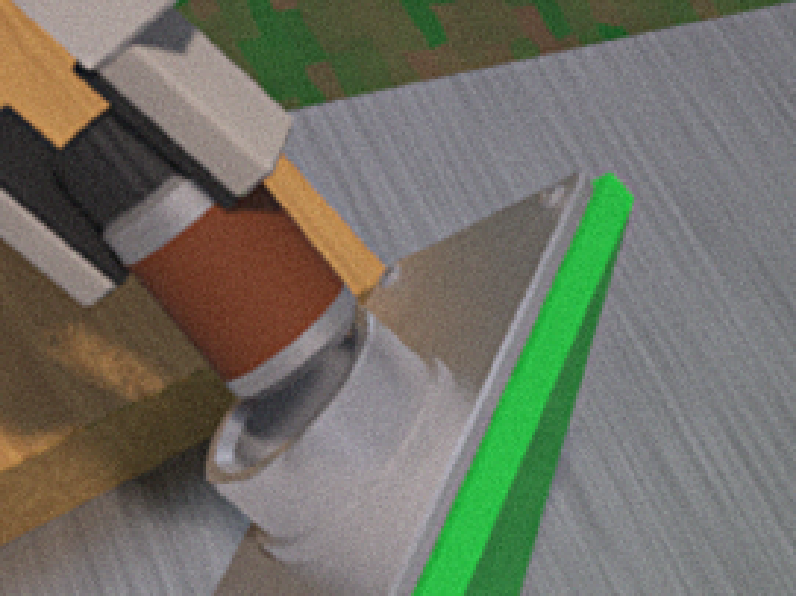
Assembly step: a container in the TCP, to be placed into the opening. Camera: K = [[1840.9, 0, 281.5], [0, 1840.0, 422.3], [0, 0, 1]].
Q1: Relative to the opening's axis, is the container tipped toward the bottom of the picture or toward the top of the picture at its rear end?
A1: Up

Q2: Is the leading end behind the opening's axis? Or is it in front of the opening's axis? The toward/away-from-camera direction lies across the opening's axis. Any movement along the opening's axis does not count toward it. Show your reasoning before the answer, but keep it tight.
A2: Leading end at [303, 355], opening at [286, 394]
Gap along the axis ≈ 3.1 mm
Pushed straight in, it lands at [317, 368]
Its miss has a component of 6.0 px toward the viewer
Scale that way ≈ 2.1 px/mm
Offset = 6.0 / 2.1 = 2.9 mm
Final answer: In front

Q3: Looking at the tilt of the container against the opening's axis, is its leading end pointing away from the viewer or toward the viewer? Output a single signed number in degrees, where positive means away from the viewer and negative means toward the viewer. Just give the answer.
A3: -6

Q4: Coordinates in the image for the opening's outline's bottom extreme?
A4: [227, 458]

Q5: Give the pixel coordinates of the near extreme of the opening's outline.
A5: [307, 415]

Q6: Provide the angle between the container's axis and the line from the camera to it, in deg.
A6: 77°

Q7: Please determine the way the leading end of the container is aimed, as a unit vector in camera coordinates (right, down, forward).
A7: [0.62, 0.74, 0.24]

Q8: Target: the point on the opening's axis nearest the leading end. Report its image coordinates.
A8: [272, 381]

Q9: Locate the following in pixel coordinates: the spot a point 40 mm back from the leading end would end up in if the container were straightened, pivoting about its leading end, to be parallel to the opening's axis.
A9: [114, 182]
